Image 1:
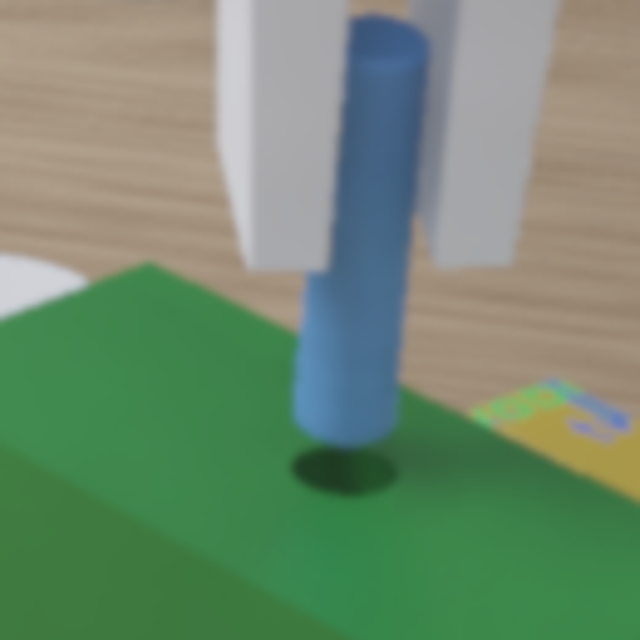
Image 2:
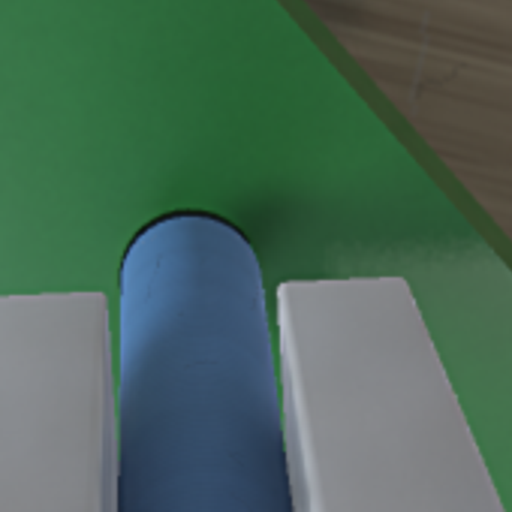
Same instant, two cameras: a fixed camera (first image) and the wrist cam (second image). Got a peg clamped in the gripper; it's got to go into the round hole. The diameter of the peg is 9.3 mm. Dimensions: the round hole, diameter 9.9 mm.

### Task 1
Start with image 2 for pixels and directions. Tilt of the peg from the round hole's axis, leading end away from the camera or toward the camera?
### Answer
Toward
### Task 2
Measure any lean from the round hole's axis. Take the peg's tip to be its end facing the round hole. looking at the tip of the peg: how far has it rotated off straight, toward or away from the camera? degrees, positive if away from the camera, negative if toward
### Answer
-9°
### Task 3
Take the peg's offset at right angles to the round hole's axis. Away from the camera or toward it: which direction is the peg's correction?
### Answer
Away from the camera.
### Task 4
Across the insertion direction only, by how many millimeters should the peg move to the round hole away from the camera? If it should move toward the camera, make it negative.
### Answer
+1.5 mm
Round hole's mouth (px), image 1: (344, 470)
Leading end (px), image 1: (344, 419)
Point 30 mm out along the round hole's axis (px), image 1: (364, 178)
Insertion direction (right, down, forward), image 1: [0.01, 0.92, 0.39]
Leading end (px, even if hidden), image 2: (190, 277)
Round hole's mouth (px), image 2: (189, 278)
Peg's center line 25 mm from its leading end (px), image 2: (203, 476)
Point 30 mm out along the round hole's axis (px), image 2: (207, 440)
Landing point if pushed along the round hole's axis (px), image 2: (188, 257)
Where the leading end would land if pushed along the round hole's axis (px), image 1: (341, 463)
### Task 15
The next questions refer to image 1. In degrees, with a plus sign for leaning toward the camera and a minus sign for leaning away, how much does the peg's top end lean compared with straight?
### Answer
+9°
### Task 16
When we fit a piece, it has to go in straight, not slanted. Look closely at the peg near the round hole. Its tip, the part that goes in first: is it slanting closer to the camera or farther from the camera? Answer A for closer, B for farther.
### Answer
B
